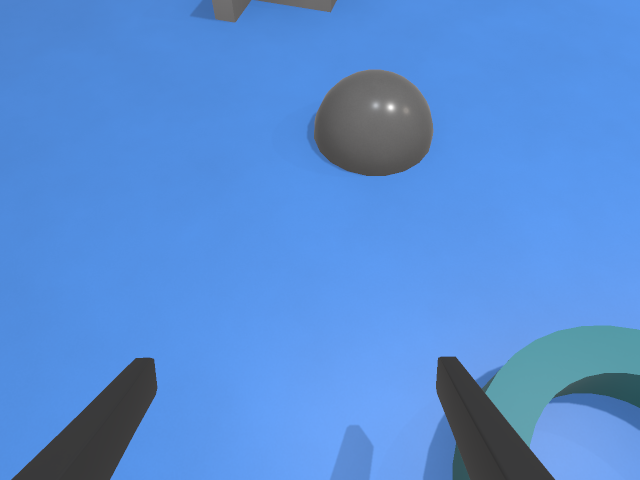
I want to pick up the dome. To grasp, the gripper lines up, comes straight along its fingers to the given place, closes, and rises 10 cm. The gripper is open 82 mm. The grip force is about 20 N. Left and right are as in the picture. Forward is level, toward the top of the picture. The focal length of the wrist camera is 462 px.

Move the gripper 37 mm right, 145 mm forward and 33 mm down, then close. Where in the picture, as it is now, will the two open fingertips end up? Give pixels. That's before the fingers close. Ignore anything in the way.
(298, 121) and (454, 120)

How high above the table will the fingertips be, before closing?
13 mm

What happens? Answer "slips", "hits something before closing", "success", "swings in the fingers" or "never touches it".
success

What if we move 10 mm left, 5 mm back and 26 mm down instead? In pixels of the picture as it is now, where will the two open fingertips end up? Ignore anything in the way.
(144, 414) and (391, 413)

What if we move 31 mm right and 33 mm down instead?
(272, 403) and (506, 403)

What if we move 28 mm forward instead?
(173, 288) and (424, 287)

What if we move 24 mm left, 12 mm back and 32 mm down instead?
(106, 440) and (351, 439)
